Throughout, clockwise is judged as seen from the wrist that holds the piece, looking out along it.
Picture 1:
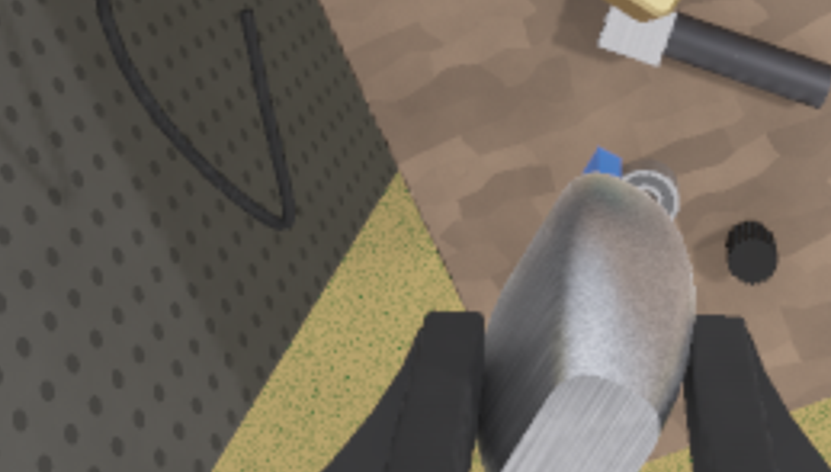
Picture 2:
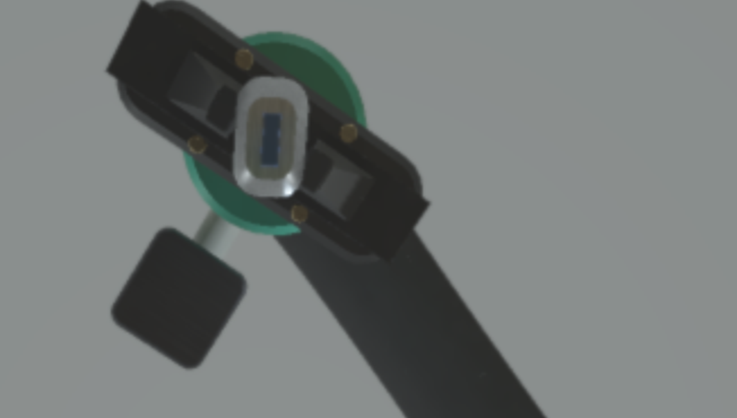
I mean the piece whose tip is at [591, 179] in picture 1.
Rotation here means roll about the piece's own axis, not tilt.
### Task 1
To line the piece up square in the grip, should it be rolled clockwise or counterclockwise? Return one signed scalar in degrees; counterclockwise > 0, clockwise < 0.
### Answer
29
